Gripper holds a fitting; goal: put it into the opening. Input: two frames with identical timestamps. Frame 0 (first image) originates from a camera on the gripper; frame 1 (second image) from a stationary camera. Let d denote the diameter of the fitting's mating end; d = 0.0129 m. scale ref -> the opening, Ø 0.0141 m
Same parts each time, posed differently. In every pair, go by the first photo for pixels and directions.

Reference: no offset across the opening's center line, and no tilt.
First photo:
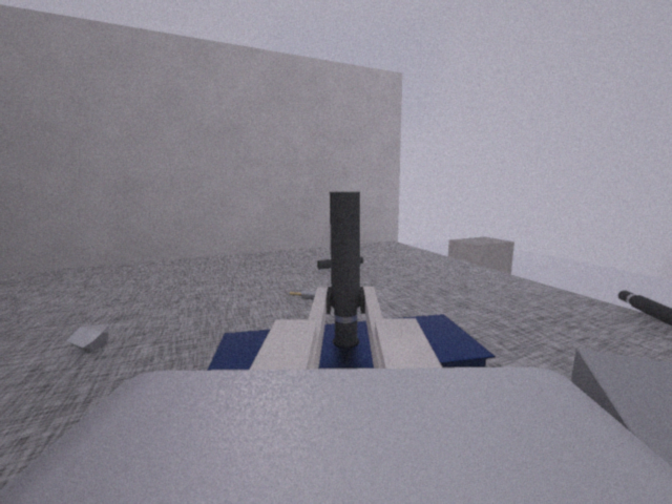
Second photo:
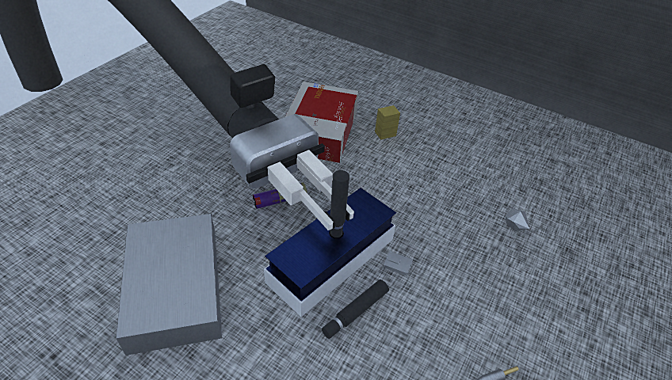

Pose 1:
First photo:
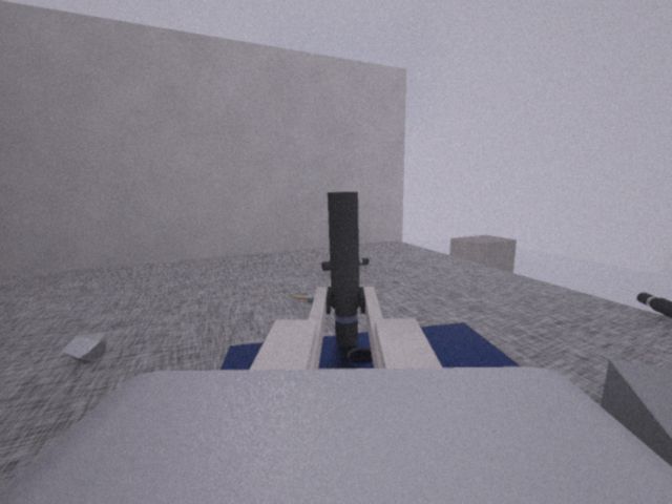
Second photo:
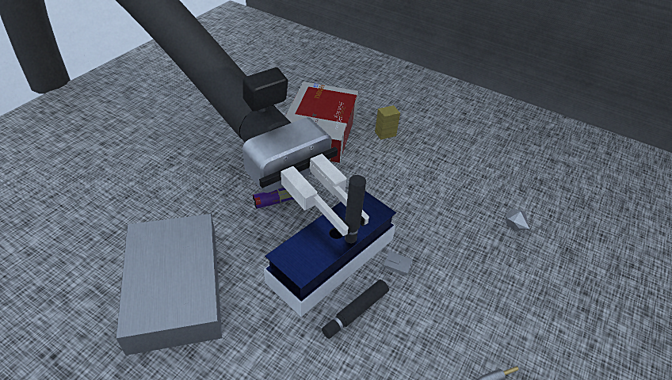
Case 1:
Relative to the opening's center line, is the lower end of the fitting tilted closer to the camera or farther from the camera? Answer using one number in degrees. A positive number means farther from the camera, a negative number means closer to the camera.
1

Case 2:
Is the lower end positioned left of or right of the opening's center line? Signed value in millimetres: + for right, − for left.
-8.3

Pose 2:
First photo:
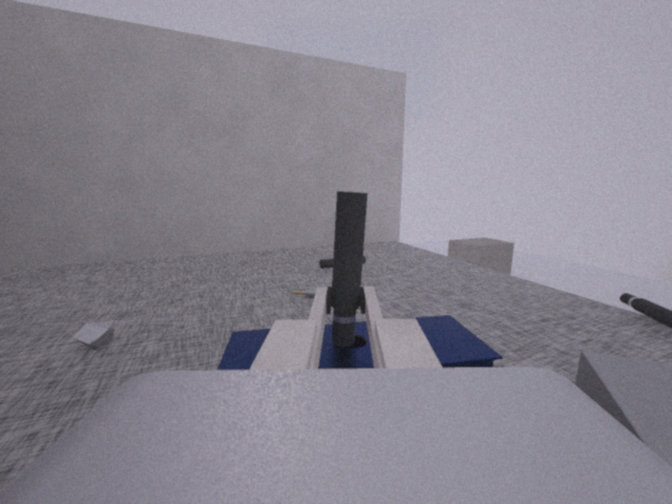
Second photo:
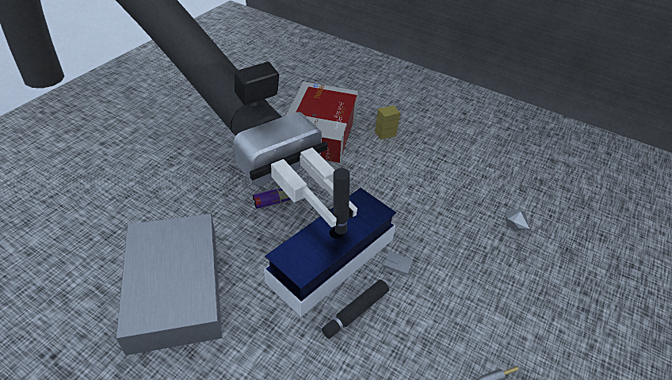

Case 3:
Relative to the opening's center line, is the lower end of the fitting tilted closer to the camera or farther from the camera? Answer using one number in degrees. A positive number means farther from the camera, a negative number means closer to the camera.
1

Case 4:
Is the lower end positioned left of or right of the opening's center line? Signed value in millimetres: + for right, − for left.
-6.4
